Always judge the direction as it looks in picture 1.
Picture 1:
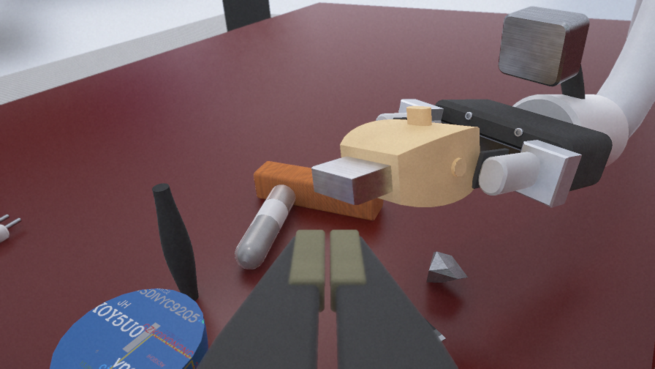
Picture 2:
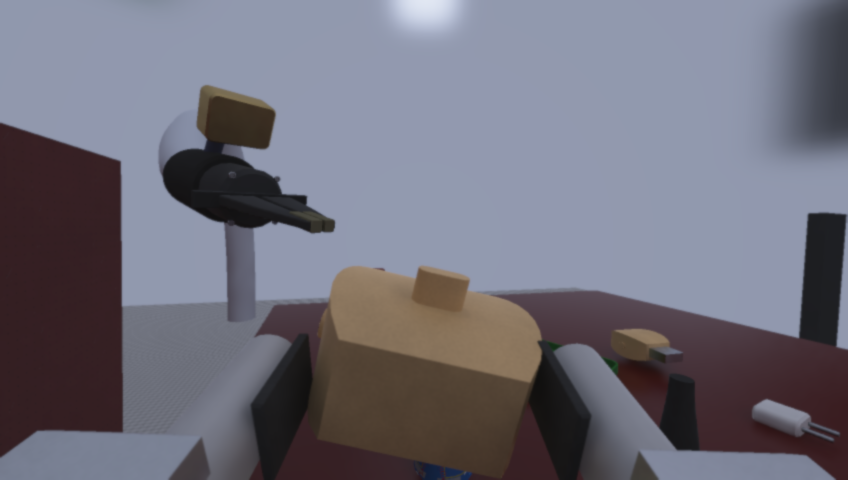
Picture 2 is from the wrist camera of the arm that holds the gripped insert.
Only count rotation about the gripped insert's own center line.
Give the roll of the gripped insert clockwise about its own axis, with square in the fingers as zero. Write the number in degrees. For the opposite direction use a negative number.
-12
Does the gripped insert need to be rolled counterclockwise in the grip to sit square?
no
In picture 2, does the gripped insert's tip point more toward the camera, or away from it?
away
